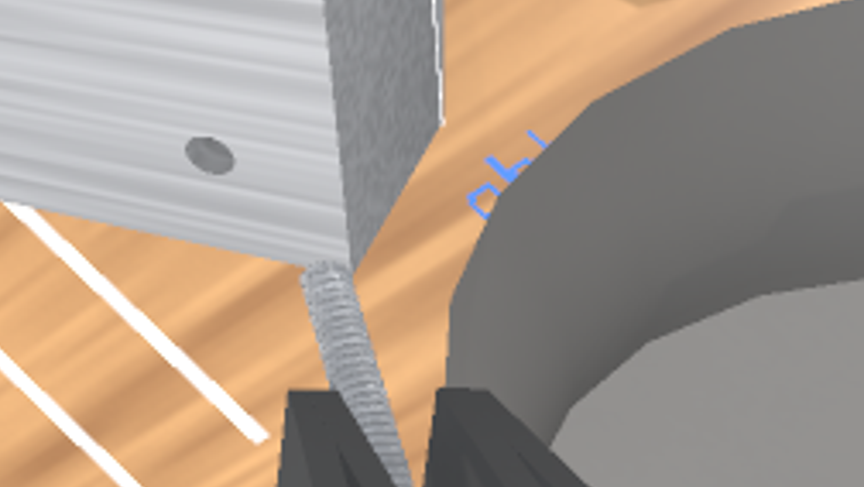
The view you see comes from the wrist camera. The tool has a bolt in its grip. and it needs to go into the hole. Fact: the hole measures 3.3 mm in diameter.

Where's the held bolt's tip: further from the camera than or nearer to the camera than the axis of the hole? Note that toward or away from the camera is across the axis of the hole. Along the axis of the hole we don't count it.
nearer

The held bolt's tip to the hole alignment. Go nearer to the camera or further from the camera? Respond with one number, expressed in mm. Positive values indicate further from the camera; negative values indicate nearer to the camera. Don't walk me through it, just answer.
2.8

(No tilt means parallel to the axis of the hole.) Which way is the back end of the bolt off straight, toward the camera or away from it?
Toward the camera, by 7°.

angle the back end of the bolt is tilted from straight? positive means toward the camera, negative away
+7°

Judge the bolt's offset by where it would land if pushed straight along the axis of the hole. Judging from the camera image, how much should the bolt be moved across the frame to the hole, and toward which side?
9.5 mm toward the left

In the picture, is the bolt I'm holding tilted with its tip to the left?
Yes

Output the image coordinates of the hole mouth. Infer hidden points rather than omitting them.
[209, 155]

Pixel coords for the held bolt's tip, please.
[324, 274]

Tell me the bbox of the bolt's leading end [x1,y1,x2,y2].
[299, 259, 349, 289]

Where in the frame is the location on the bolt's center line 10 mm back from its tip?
[362, 405]

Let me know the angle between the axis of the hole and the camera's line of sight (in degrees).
48°

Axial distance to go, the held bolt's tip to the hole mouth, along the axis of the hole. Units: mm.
6.7 mm

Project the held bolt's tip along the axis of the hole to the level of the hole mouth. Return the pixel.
[365, 205]

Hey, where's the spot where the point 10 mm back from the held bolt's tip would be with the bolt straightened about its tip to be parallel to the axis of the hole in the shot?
[259, 383]

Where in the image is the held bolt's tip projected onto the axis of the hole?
[166, 221]

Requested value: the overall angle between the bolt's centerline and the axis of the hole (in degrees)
33°
